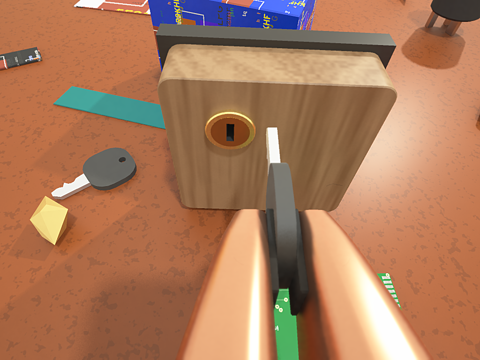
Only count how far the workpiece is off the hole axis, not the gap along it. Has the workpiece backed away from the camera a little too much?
No
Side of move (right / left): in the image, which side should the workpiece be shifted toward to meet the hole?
Left
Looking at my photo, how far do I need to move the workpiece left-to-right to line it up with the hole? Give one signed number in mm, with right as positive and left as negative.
-13.1 mm
